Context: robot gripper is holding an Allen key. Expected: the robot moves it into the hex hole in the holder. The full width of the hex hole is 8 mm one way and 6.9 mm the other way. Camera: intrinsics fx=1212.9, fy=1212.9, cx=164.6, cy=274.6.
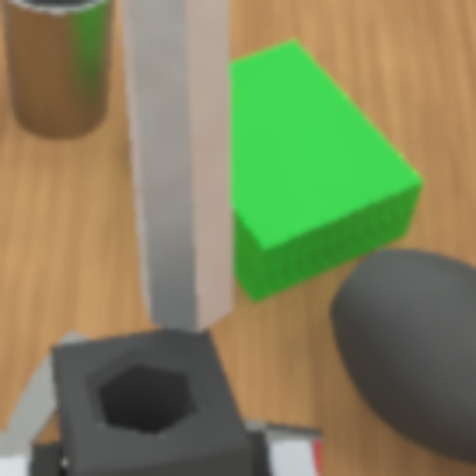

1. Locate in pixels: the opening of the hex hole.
[146, 390]

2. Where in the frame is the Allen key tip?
[187, 306]

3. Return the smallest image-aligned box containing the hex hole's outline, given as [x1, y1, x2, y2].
[97, 356, 195, 426]

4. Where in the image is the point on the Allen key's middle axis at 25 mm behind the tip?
[174, 26]

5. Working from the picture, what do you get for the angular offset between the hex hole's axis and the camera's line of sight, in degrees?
46°

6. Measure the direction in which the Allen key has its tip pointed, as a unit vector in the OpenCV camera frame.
[0.05, 0.78, 0.63]

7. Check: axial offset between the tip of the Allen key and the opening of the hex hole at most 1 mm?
Yes

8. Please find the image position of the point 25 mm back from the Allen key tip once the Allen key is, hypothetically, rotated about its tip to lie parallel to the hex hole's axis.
[182, 25]

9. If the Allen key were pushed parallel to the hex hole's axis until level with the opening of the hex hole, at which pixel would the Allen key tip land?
[187, 308]

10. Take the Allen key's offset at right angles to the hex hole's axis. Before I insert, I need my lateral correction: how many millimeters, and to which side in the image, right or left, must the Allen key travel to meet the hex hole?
3.4 mm, left

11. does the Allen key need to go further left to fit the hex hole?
yes

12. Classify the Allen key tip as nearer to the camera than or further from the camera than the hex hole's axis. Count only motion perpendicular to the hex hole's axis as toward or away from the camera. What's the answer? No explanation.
Further

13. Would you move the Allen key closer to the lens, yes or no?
Yes
